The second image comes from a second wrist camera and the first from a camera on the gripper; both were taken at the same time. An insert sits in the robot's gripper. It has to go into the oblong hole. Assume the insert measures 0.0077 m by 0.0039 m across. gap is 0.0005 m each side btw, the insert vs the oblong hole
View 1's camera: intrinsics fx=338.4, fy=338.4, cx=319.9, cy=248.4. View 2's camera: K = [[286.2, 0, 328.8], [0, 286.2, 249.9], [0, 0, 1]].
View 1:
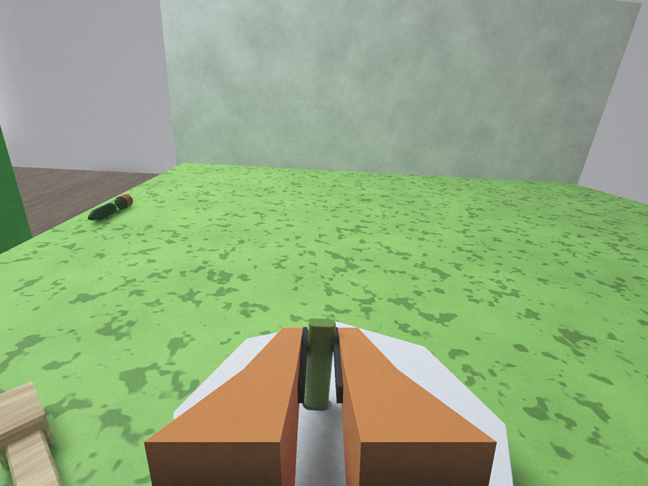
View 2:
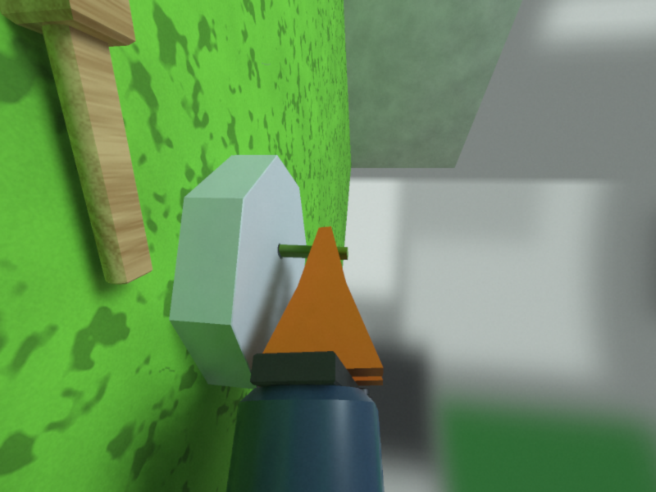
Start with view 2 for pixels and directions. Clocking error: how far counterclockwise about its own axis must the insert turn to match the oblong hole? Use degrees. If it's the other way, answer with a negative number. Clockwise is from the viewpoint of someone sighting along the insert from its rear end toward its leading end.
0
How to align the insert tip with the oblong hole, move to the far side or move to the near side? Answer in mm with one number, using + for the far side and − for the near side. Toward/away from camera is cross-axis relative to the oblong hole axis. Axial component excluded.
0.0
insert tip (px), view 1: [316, 402]
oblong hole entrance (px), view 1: [316, 403]
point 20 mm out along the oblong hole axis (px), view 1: [320, 351]
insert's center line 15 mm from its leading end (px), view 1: [319, 364]
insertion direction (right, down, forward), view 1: [-0.06, 0.92, 0.39]
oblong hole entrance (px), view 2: [280, 251]
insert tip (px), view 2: [280, 250]
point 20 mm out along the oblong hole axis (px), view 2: [324, 253]
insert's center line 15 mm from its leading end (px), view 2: [314, 252]
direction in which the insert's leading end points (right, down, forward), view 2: [-0.99, -0.04, 0.13]
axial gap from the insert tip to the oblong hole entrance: 0.2 mm
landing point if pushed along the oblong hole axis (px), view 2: [280, 250]
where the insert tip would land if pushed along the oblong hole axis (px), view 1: [316, 402]
